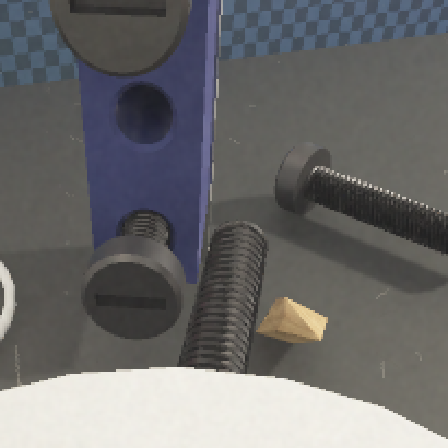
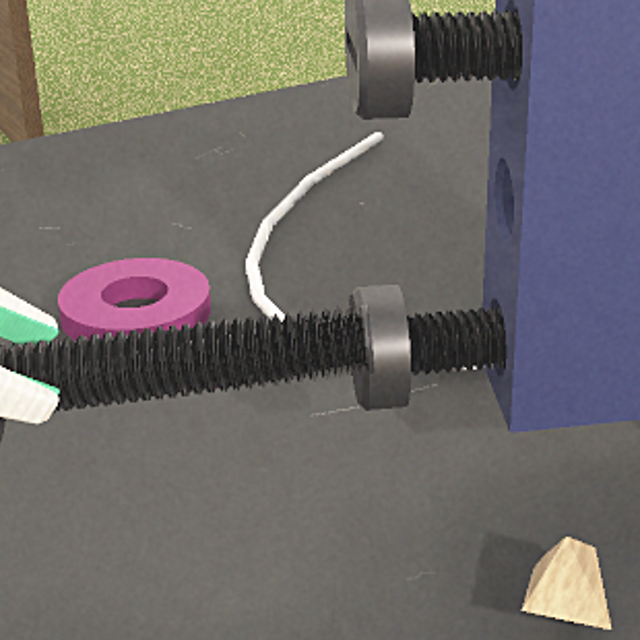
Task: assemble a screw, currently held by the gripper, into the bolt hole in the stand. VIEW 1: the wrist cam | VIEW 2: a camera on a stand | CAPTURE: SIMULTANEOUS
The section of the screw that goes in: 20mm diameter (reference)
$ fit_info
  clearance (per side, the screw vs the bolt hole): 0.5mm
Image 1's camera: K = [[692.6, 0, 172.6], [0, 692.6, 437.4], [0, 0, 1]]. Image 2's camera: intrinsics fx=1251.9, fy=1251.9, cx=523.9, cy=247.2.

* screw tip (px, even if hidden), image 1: (239, 243)
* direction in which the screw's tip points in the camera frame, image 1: [0.19, -0.78, 0.59]
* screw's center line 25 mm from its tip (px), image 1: (228, 292)
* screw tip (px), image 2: (371, 338)
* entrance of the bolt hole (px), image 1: (143, 118)
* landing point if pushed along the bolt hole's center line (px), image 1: (243, 179)
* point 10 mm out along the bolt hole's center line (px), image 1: (139, 130)
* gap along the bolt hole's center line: 44.8 mm
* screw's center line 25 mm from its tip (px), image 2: (278, 349)
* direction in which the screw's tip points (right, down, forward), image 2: [0.99, -0.11, 0.11]
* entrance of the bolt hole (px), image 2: (504, 200)
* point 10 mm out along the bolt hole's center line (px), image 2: (471, 201)
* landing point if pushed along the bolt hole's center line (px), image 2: (531, 325)

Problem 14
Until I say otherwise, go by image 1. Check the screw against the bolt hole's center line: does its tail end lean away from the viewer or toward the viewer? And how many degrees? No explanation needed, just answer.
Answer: away, 6°

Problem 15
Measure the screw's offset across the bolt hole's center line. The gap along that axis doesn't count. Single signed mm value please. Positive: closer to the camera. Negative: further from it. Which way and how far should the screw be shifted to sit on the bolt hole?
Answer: 15.8

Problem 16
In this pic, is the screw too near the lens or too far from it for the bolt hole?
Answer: Too far

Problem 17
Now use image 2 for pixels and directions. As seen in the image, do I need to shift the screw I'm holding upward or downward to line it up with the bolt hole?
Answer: upward

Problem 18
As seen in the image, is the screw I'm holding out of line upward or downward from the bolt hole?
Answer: downward
